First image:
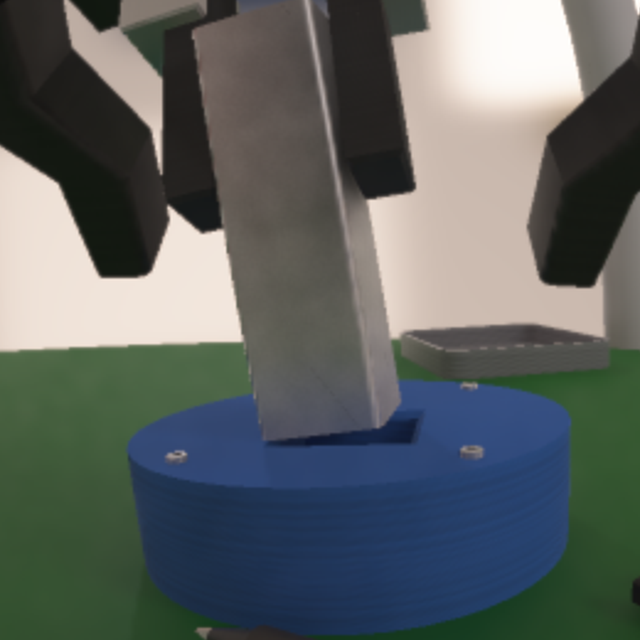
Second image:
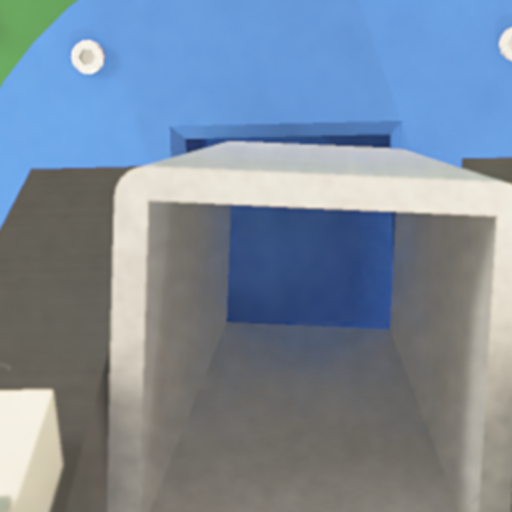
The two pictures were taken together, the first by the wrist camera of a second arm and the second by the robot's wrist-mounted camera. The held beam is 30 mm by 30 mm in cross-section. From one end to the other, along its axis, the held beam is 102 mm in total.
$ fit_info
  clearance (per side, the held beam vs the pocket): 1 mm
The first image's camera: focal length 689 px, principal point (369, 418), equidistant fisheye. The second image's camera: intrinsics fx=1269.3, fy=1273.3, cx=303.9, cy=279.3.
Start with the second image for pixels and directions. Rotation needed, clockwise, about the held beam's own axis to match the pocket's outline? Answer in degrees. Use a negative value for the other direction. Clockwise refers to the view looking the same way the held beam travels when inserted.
-4
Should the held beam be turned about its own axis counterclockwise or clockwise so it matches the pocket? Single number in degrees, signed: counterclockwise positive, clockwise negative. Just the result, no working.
4
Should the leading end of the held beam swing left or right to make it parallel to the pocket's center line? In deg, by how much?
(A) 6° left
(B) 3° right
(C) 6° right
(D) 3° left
C
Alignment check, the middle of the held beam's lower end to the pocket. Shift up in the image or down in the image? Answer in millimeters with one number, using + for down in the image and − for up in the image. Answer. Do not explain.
-0.3
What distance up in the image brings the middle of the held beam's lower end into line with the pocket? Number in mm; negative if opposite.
0.3
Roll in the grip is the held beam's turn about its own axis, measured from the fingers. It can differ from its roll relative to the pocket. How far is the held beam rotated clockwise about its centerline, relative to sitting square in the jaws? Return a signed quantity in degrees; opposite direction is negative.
4
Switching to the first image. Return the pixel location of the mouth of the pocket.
(350, 427)
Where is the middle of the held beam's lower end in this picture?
(335, 419)
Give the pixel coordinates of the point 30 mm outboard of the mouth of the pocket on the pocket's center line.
(342, 307)
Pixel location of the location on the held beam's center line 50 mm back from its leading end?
(300, 222)
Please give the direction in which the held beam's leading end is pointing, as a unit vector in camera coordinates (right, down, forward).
[0.16, 0.97, 0.20]
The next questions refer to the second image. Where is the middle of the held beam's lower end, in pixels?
(311, 244)
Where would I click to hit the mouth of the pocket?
(288, 240)
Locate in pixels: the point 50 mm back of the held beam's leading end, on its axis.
(312, 287)
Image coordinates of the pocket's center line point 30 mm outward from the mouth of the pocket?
(260, 263)
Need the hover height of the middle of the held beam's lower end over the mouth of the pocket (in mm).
1.9 mm
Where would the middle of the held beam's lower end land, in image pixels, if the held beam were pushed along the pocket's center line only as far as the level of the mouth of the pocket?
(313, 242)
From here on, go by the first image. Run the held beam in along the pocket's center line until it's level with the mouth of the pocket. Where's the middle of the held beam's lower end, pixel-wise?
(335, 427)
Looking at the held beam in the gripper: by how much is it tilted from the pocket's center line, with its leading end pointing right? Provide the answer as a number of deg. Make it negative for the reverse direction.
6
